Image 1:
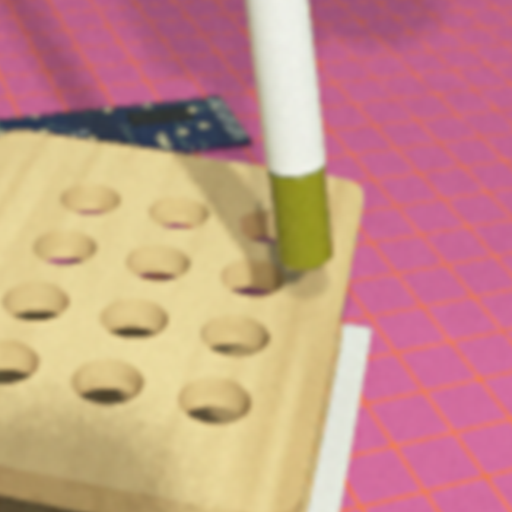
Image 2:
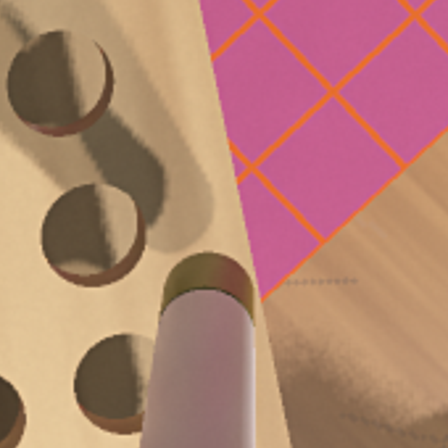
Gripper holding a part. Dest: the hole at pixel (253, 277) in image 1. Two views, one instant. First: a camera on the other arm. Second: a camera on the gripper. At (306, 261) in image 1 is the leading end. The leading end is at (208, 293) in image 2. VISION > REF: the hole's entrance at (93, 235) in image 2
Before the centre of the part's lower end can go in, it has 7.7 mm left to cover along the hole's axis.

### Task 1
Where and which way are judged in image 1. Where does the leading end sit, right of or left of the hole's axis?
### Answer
Right
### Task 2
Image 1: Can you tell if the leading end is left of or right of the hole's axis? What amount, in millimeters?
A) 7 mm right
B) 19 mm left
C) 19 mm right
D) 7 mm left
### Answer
A
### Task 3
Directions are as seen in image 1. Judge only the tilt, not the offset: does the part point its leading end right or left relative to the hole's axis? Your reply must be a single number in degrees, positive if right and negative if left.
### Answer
11
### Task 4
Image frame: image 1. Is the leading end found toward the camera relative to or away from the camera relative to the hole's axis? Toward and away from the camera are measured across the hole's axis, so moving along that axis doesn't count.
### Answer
Toward
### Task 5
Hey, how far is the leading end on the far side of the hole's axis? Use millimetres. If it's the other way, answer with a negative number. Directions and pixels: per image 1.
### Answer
-6
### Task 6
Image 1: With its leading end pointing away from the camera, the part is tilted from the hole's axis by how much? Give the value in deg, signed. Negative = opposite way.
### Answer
-4
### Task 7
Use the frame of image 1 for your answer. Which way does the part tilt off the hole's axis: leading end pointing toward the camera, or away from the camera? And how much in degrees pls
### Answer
Toward, 4°
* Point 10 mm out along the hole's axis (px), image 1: (258, 218)
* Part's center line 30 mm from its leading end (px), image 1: (282, 53)
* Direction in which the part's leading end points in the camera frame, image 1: [0.15, 0.89, 0.43]
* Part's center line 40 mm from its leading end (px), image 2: (199, 425)
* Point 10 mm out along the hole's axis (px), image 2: (111, 260)
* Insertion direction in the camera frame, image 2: [0.00, -0.19, 0.98]
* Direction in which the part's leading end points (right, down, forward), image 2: [0.20, -0.19, 0.96]
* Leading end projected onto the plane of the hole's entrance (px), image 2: (191, 272)
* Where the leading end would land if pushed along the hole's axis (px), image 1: (301, 307)
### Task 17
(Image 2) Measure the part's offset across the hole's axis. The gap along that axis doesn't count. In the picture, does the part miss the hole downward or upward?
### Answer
It misses downward in the picture.
